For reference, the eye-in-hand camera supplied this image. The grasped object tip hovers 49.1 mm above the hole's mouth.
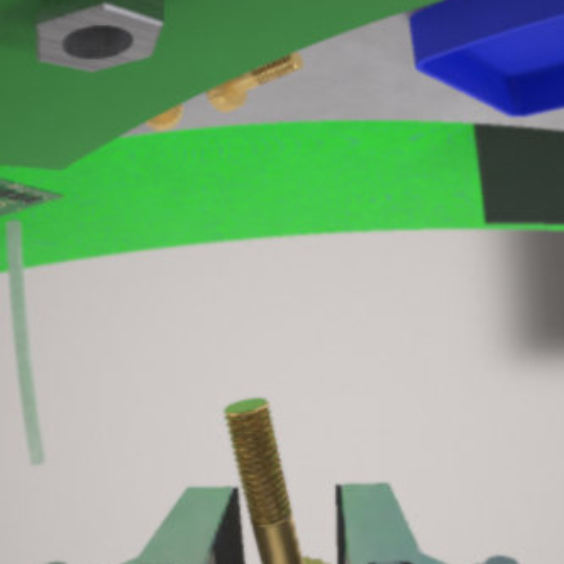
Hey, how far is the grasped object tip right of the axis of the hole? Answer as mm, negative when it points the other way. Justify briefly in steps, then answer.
Tip at (245, 405), hole at (97, 43)
Gap along the axis ≈ 49.1 mm
Pushed straight in, it lands at (222, 123)
Its miss has a component of 119.4 px right
Scale that way ≈ 6.87 px/mm
Offset = 119.4 / 6.87 = 17.4 mm
Answer: 17.4
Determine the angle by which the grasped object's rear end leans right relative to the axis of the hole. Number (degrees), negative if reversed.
7
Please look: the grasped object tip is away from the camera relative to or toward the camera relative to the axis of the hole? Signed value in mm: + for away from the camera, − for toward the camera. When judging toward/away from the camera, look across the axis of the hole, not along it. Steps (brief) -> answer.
Tip at (245, 405), hole at (97, 43)
Gap along the axis ≈ 49.1 mm
Pushed straight in, it lands at (222, 123)
Its miss has a component of 88.6 px away from the camera
Scale that way ≈ 2.73 px/mm
Offset = 88.6 / 2.73 = 32.5 mm
Answer: 32.5
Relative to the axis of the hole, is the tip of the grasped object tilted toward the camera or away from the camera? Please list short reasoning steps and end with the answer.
If it were straight, the grasped object would be seen about 96° from end-on
It's seen about 105° from end-on
Its rear end leans 105 - 96 = 9° away from the camera, so its tip points toward the camera
Answer: toward
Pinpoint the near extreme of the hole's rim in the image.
(93, 25)
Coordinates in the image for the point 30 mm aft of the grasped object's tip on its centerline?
(281, 557)
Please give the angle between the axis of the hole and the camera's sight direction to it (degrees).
61°
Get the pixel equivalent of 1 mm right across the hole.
8.2
